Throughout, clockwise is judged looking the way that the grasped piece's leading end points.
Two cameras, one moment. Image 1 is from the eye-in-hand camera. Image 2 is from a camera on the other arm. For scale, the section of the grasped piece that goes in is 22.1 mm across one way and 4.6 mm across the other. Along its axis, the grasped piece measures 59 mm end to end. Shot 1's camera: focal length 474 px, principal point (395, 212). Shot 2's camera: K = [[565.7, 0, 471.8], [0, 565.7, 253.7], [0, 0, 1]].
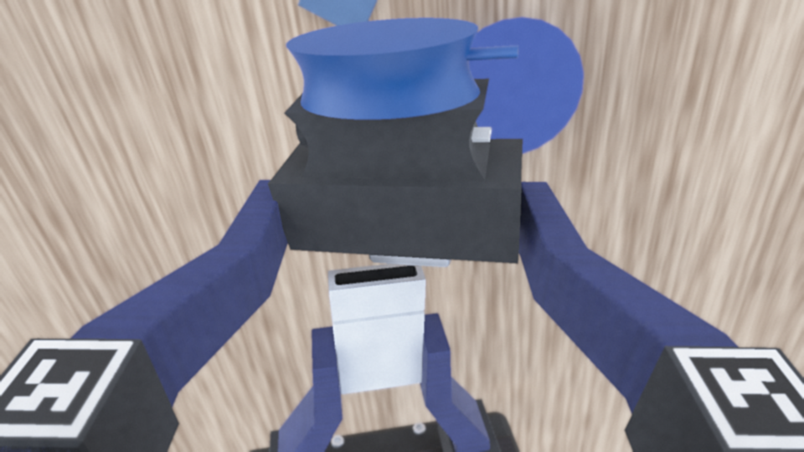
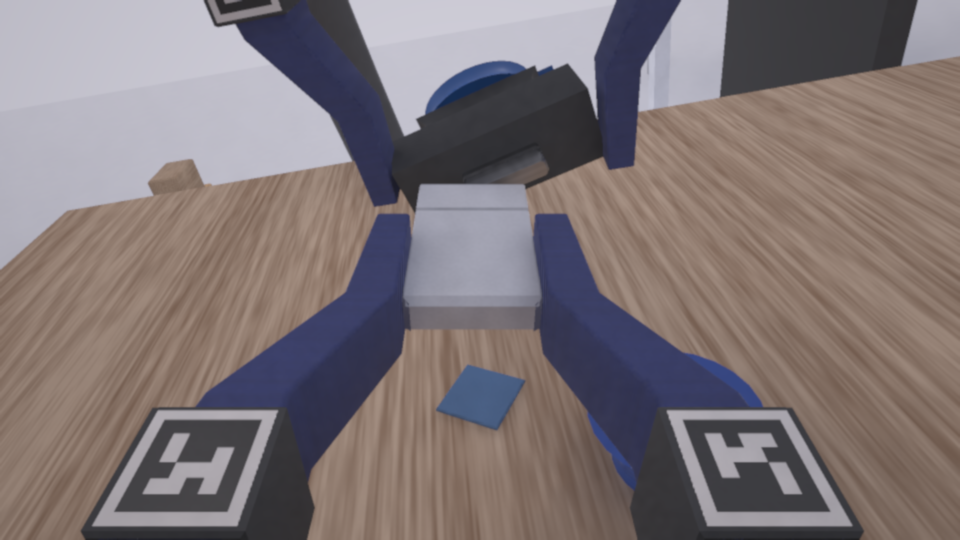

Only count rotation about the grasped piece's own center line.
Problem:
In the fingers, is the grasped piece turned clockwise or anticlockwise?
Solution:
clockwise
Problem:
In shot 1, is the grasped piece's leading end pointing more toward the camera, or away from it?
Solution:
away
